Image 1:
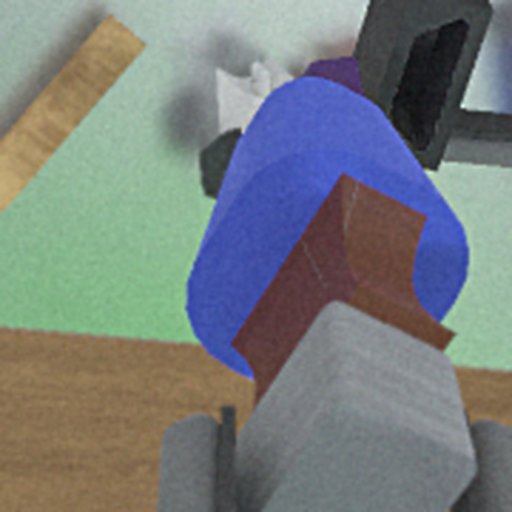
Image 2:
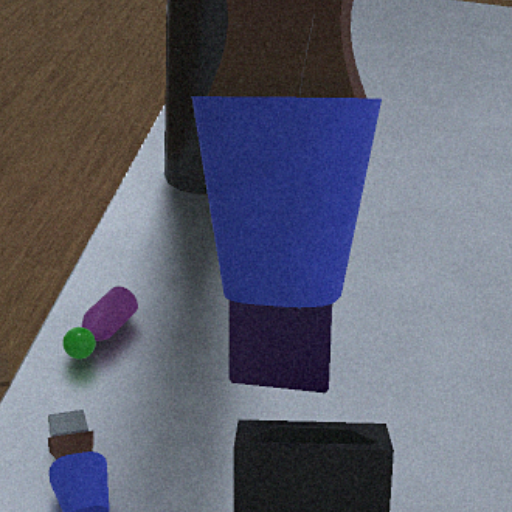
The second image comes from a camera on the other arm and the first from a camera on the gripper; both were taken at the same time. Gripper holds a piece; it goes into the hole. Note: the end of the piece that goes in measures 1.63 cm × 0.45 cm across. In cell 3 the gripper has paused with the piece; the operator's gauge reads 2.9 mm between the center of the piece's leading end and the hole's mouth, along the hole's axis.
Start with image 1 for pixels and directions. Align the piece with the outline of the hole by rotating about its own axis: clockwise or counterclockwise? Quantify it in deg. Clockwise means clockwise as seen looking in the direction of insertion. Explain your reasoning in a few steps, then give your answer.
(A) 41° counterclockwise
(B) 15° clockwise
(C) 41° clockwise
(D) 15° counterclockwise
Across its tip, its midline runs from [290, 94] to [321, 110]
Matched to the hole, that would run from [288, 97] to [323, 106]
So it's rolled about 15° clockwise
Answer: D
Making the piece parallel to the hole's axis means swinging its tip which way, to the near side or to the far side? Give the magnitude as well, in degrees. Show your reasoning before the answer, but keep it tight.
If it were straight, the piece would be seen about 24° from end-on
It's seen about 23° from end-on
Its back end leans 24 - 23 = 1° to the near side, so its tip points to the far side
Answer: 1° to the near side
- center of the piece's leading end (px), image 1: [306, 102]
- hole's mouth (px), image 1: [425, 83]
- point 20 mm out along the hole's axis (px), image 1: [447, 153]
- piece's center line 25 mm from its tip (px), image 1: [316, 195]
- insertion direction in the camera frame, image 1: [-0.02, -0.42, 0.91]
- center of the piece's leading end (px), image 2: [281, 383]
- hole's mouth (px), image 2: [312, 434]
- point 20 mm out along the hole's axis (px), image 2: [317, 298]
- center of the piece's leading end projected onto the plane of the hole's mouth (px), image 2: [280, 400]
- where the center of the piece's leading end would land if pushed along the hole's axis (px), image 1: [304, 92]
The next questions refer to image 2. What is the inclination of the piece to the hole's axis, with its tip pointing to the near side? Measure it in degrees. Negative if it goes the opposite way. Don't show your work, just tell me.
0
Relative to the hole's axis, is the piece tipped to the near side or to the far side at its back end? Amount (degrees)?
0°
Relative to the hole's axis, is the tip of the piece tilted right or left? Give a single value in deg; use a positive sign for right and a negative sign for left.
0
